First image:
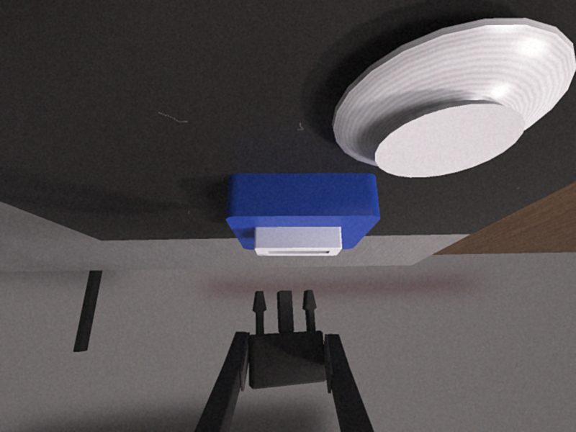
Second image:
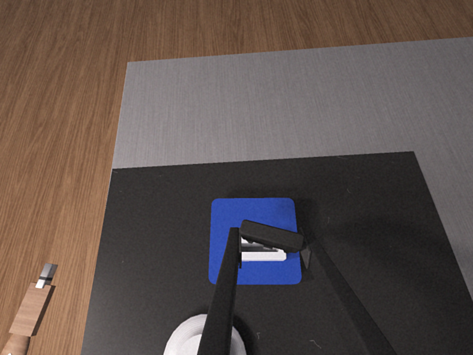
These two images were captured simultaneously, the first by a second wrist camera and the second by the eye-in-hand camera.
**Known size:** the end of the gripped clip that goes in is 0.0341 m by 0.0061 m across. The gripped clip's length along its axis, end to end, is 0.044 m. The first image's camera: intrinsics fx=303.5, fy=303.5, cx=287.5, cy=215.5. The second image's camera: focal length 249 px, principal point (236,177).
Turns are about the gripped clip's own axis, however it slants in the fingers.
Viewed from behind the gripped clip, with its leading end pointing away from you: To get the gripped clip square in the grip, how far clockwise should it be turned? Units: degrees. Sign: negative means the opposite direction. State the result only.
-16

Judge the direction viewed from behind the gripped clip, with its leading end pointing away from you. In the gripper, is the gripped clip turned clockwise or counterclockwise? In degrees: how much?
16° clockwise

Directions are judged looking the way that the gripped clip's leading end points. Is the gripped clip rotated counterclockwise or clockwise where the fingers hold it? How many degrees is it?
16° clockwise

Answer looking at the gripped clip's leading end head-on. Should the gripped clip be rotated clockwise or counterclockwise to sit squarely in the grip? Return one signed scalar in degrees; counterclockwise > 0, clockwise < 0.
-16

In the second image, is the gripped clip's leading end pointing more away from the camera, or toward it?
Away
